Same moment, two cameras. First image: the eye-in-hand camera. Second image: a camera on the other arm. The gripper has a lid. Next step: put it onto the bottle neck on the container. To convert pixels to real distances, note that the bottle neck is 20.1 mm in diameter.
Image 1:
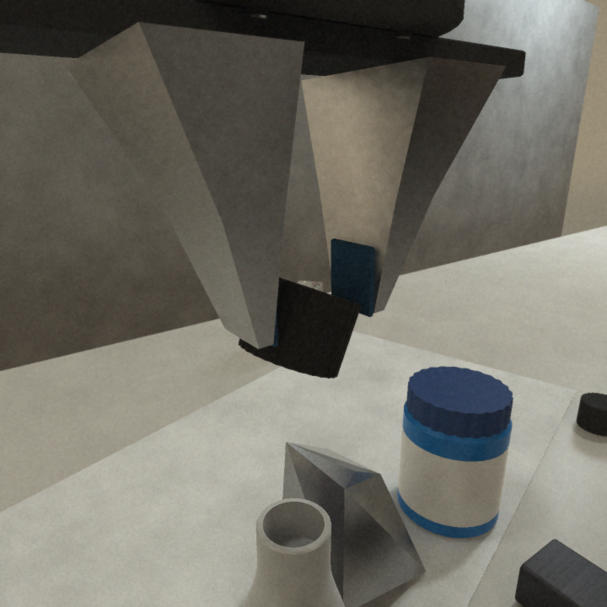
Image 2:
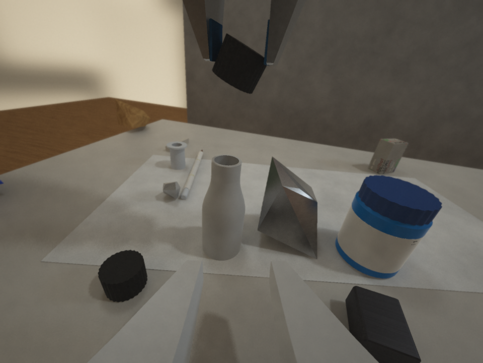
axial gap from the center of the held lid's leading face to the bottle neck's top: 46.8 mm
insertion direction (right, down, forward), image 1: [0.00, 0.95, 0.30]
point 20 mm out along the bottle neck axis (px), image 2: (228, 130)
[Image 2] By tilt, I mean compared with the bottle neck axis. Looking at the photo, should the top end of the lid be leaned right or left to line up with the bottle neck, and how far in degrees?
Left, 22.6°
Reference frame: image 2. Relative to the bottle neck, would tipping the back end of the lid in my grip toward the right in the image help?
No
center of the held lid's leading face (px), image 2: (232, 81)
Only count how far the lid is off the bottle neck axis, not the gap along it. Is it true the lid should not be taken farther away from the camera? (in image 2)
Yes
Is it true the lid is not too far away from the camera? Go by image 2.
No
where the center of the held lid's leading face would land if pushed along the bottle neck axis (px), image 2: (227, 158)
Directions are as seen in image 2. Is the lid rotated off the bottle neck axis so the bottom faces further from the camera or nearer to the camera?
further
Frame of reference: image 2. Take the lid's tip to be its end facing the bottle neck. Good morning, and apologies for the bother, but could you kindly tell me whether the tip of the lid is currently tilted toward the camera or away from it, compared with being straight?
Away
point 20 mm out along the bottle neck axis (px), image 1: (293, 458)
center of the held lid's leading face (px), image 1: (287, 359)
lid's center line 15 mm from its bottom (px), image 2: (245, 53)
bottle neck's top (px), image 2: (226, 160)
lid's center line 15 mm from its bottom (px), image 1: (307, 299)
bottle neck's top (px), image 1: (293, 523)
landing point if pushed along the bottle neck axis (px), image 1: (288, 518)
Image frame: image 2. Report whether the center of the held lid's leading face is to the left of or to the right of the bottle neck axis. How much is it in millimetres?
right, 0.7 mm
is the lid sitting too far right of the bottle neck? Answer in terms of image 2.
yes
